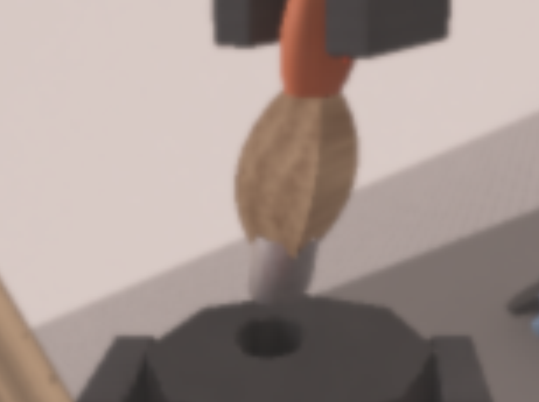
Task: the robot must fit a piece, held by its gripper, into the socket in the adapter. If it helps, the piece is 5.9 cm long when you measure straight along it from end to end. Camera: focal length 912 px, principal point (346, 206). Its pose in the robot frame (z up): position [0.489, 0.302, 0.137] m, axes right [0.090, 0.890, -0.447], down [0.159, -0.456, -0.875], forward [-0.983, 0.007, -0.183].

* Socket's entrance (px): (271, 335)
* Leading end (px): (276, 292)
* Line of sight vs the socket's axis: 65°
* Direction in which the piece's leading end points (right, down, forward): [-0.19, 0.94, 0.28]
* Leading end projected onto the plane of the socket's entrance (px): (277, 326)
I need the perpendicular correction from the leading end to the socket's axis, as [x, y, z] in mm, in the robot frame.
[2.9, -1.0, 0.1]
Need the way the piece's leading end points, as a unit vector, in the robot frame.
[-0.14, -0.60, -0.79]
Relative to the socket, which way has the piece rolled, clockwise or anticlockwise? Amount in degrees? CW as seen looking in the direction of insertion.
Clockwise, 22°
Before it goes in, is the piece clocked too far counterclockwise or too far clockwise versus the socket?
clockwise
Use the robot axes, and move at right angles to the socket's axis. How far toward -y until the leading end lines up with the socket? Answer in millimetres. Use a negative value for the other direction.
+1.0
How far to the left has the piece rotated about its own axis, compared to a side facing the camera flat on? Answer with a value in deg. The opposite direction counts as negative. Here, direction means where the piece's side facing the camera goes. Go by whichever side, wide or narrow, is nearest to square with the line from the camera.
+22
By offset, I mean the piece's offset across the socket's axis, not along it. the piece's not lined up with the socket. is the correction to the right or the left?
to the left
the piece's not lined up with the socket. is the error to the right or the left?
to the right
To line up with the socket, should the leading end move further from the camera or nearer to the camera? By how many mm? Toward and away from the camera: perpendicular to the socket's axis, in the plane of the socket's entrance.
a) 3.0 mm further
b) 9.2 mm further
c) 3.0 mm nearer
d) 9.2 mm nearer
c
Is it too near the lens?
No
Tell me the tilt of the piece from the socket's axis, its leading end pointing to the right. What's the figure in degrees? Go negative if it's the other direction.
-11
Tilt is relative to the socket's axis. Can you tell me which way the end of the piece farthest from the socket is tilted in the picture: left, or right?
Right
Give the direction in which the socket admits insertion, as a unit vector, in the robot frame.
[-0.13, -0.43, -0.89]
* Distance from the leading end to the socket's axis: 3.1 mm
